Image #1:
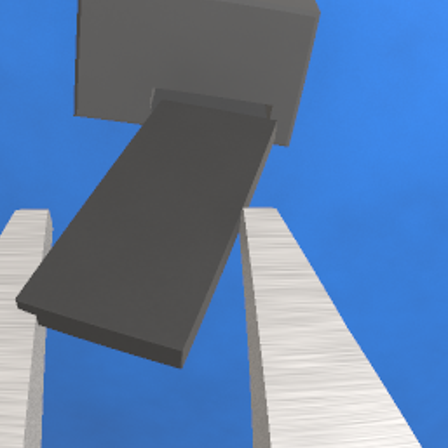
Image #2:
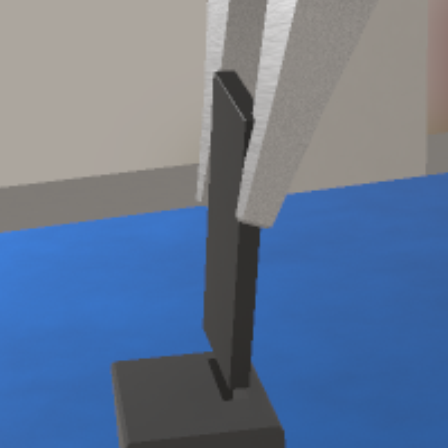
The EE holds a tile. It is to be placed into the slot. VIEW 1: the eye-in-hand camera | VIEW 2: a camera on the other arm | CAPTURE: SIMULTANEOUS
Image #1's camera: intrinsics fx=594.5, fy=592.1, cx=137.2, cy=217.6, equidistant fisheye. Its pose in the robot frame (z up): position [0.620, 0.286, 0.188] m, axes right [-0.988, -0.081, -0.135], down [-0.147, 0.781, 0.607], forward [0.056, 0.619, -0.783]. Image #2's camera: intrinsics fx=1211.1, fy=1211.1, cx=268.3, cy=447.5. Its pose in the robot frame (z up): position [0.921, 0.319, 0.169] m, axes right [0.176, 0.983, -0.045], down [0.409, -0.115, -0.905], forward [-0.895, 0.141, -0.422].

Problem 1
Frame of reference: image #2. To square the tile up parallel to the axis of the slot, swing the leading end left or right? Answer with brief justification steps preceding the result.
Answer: Leading end at (225, 357)
50 mm back along its center line: (234, 189)
If it were straight, that would be at (213, 174)
The difference has a component of 19.9 px right
At about 3.97 px/mm, that's 19.9 / 3.97 = 5.0 mm
Its tail end leans asin(5.0 / 50) = 6° that way, so its leading end points left
So: right
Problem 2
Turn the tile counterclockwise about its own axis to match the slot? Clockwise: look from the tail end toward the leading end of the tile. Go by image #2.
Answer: no
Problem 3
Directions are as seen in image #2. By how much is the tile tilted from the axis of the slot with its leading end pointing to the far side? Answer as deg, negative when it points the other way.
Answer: 13
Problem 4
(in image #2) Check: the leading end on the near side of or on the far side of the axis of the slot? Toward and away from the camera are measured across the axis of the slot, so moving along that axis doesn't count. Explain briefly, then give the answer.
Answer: Image #2: leading end at (225, 357), slot at (227, 377)
Image #1: leading end at (218, 118), slot at (210, 107)
Let g be the gap along the axis, d the offset away from image #2's camera, and s the offset to the right in image #2
s ≈ -0.2 mm
In image #2 it looks 5.6 mm out along the axis: 0.93 g + 0.37 d = 5.6
In image #1 it looks 2.0 mm across the axis (right is positive): 0.98 d - 0.21 s = 2.0
Solving: g = 5.2 mm, d = 2.0 mm
So: far side
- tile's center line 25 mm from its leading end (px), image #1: (188, 171)
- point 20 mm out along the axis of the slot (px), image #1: (208, 145)
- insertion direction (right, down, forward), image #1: [0.13, -0.61, 0.78]
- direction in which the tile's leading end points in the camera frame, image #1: [0.37, -0.61, 0.70]
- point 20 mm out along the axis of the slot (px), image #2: (222, 308)
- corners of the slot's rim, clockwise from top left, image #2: (207, 359), (230, 356), (248, 398), (223, 401)
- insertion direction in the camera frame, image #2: [0.05, 0.91, 0.42]
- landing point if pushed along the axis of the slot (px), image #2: (226, 375)
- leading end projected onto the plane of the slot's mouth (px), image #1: (218, 108)
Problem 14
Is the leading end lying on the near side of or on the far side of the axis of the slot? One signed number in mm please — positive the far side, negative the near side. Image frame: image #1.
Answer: 0.3
